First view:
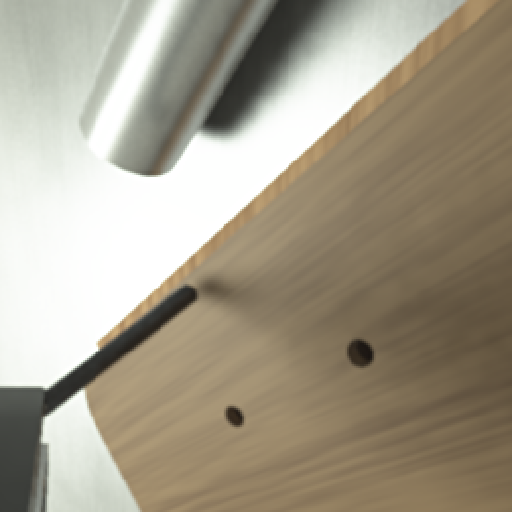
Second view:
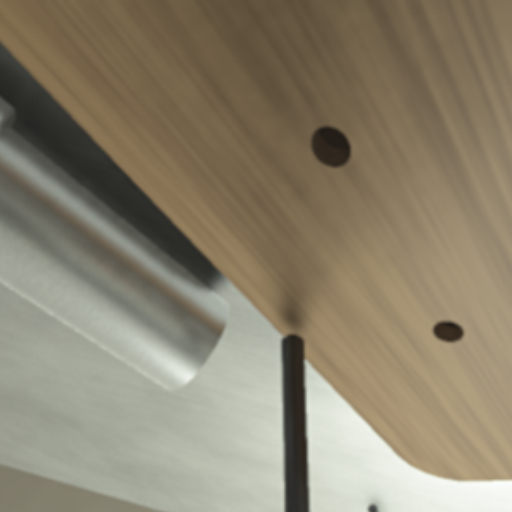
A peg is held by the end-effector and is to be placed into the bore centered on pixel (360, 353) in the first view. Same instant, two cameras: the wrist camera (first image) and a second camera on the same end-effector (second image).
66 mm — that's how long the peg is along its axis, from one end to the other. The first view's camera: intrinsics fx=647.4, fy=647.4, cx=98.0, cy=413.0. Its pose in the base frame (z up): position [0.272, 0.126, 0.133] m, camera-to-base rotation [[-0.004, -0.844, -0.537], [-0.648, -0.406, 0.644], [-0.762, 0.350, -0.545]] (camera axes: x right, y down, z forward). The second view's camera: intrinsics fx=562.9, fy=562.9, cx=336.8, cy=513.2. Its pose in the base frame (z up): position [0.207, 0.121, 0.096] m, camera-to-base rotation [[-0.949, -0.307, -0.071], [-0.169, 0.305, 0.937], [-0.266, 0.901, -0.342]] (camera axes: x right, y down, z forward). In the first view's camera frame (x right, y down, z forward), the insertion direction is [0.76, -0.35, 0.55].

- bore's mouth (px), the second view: [330, 147]
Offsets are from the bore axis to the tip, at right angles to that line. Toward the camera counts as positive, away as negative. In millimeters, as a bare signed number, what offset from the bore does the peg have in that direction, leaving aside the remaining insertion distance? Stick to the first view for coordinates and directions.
-31
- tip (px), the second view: [292, 338]
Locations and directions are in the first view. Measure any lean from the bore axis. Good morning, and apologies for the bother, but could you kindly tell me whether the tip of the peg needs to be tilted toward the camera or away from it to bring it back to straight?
Away
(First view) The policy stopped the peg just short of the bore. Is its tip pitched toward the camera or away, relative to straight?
Its tip is pitched toward the camera.
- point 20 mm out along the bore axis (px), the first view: [295, 389]
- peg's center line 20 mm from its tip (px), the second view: [295, 430]
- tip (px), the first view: [192, 291]
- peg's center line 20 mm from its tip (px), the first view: [127, 340]
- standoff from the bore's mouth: 2 mm
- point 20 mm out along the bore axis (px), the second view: [286, 259]
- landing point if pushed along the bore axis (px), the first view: [198, 288]
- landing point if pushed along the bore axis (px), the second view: [295, 329]
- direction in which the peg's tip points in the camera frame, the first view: [0.74, -0.59, 0.33]
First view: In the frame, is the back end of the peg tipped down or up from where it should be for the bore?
down
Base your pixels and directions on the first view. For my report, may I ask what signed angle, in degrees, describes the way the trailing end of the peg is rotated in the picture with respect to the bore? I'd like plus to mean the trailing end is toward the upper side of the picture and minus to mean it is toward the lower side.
-14°
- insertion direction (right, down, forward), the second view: [0.27, -0.90, 0.34]
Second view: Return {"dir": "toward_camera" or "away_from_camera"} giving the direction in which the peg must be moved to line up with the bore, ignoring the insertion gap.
{"dir": "toward_camera"}
